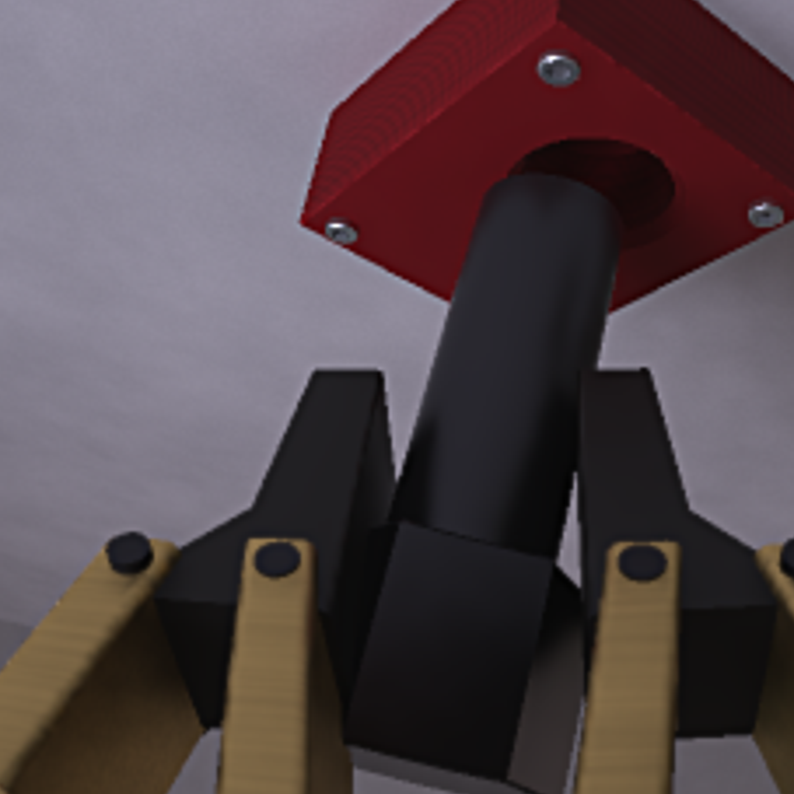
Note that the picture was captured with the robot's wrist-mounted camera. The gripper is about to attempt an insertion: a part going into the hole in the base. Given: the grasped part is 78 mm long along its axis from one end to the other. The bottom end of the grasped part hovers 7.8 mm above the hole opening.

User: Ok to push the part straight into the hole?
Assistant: Not yet. Swing the part's rear end 6 degrees right, pivoting on its tip. Shift the part 6.1 mm right and 3.8 mm away from the camera. Then guide it straight in.
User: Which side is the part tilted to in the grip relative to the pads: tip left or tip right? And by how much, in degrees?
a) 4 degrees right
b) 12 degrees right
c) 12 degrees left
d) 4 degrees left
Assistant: b
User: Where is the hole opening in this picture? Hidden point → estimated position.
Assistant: (595, 198)
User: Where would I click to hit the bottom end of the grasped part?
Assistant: (551, 221)
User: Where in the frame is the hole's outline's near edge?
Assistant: (601, 147)
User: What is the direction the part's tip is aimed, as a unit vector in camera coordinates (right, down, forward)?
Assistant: [0.18, -0.77, 0.61]
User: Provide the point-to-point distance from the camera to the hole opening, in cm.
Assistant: 15.8 cm
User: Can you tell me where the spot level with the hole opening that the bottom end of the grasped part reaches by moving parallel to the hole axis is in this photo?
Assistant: (556, 178)
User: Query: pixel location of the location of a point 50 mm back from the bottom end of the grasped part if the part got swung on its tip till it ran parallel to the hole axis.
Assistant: (516, 557)
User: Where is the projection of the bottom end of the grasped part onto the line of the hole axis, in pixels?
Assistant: (592, 240)
